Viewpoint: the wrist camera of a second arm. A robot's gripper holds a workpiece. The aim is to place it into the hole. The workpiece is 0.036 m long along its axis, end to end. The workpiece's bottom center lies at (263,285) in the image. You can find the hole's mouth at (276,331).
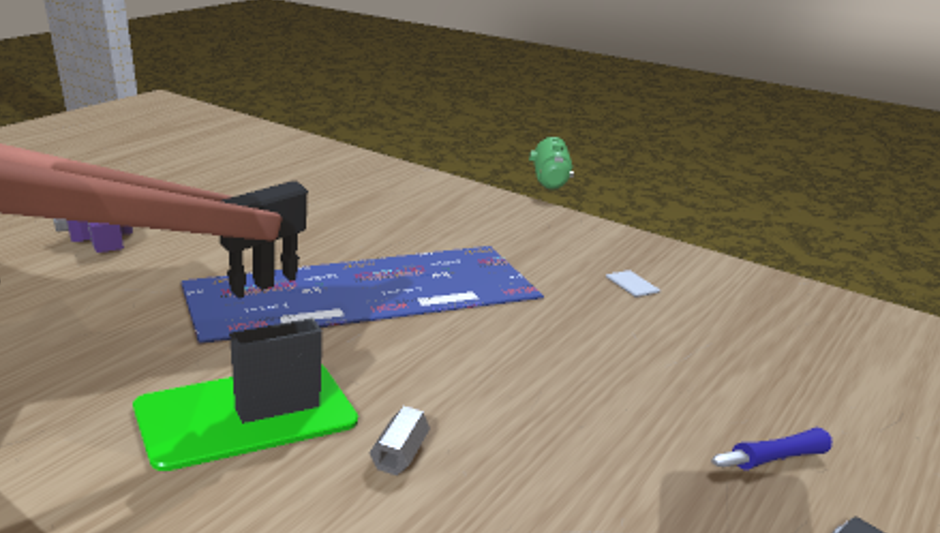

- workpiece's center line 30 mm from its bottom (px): (263,210)
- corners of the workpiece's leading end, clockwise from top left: (230,291), (288,271), (296,279), (238,299)
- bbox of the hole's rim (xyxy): [234, 320, 317, 344]
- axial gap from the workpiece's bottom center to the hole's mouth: 9.0 mm
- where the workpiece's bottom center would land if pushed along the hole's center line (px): (264,306)
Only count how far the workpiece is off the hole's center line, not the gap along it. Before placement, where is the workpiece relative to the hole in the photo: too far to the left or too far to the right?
It's too far to the left.
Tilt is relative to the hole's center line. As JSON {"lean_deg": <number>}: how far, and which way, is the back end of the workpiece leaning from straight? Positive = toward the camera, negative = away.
{"lean_deg": 6}
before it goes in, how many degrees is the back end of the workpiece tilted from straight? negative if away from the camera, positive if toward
+6°
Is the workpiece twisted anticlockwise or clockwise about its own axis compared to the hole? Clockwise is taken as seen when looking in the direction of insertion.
anticlockwise
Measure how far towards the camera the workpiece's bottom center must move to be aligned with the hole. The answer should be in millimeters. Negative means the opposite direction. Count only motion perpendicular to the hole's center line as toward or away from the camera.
19.1
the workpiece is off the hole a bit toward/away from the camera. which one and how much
away, 19.1 mm
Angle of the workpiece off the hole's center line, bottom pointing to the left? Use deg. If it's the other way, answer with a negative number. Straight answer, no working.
1
